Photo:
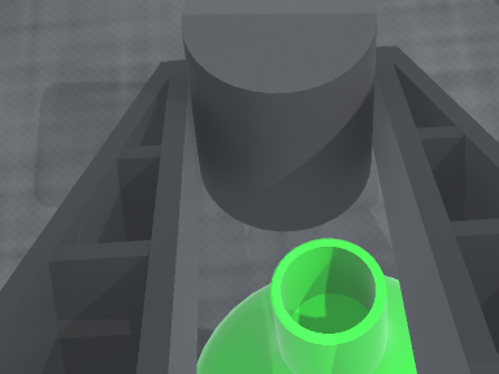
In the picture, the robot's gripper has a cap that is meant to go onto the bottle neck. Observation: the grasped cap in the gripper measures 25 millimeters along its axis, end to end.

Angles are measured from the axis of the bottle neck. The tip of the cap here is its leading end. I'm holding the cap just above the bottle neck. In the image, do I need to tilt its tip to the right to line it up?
Yes

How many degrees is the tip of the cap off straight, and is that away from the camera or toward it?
4°, toward the camera

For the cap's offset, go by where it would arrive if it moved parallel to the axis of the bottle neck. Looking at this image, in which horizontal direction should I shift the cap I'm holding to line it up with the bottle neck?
To the right.
